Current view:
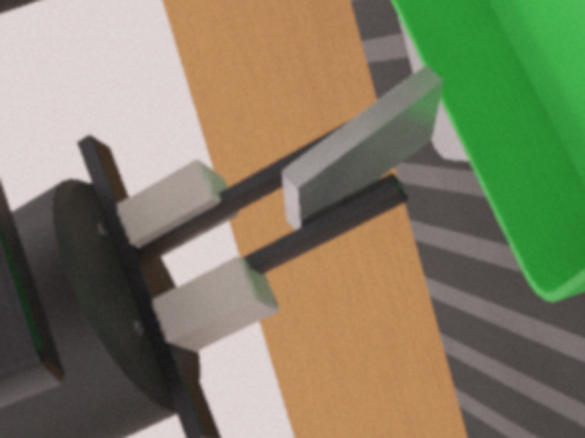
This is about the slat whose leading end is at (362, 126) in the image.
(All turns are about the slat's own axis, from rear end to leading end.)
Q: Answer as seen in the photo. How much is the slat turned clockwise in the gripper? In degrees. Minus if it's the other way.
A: -16
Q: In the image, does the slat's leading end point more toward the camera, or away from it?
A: toward
